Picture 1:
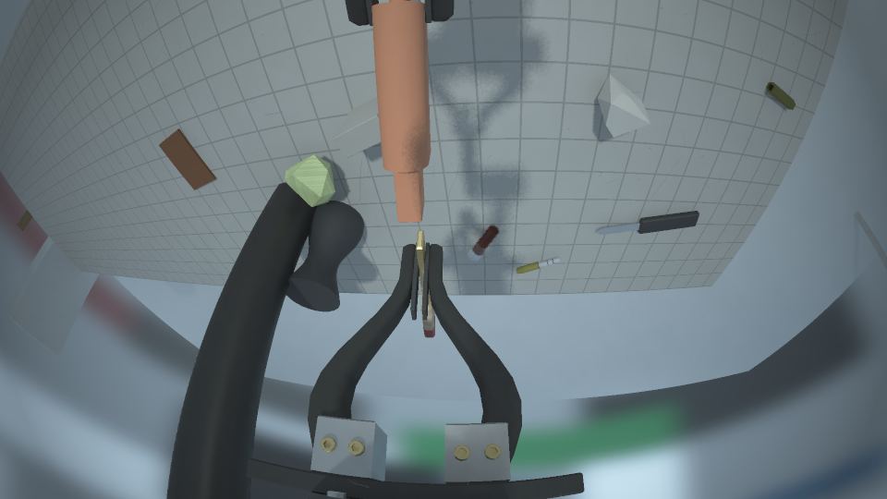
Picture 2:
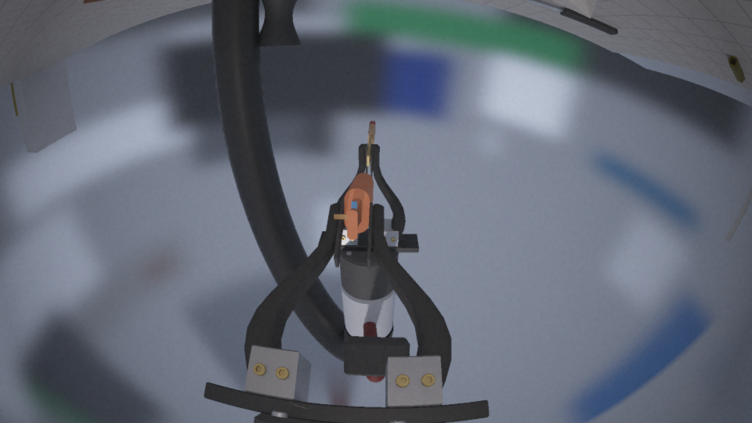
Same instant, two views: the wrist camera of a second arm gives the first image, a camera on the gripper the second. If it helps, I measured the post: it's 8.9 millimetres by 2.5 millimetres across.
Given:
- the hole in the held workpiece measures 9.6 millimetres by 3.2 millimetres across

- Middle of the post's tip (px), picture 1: (420, 238)
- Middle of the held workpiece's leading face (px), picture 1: (412, 212)
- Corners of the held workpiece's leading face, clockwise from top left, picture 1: (403, 202), (424, 202), (421, 222), (397, 223)
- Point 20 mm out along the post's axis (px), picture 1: (416, 199)
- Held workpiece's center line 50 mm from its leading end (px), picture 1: (402, 41)
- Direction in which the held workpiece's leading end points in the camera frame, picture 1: [0.01, 0.83, 0.56]
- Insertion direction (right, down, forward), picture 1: [0.00, 0.62, 0.79]
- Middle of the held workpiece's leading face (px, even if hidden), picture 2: (365, 184)
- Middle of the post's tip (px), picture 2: (368, 161)
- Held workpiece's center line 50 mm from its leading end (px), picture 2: (358, 205)
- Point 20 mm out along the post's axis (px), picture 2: (366, 174)
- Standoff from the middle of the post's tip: 21.8 mm
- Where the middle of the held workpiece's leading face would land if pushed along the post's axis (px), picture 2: (367, 170)
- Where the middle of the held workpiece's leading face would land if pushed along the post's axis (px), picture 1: (417, 254)
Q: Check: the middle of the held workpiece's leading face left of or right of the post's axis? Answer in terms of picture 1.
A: Left
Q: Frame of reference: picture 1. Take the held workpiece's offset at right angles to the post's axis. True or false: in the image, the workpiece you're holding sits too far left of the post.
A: True
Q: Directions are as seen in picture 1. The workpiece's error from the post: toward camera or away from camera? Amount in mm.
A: Toward camera, 7.1 mm.
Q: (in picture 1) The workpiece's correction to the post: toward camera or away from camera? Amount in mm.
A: Away from camera, 7.1 mm.
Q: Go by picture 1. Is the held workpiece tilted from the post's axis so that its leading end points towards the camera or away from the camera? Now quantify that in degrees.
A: Towards, 18°
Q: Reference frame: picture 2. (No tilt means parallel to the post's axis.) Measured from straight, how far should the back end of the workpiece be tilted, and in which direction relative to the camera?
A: 18°, away from the camera
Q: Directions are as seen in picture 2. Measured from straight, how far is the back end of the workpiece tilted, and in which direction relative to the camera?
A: 18°, toward the camera
